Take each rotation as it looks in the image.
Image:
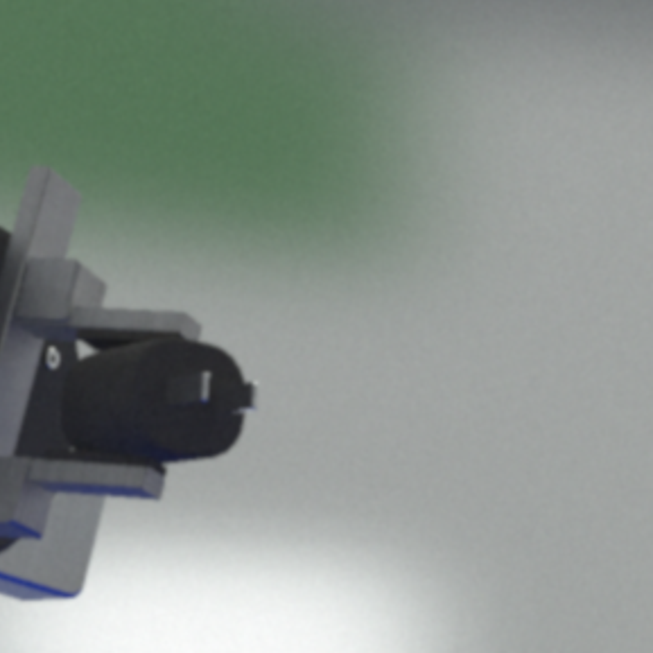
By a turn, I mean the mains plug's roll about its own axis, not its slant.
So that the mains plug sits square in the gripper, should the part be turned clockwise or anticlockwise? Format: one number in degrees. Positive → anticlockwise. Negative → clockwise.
-11

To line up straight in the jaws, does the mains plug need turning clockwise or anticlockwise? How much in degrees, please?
11 degrees clockwise

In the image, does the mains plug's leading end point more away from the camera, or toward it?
toward
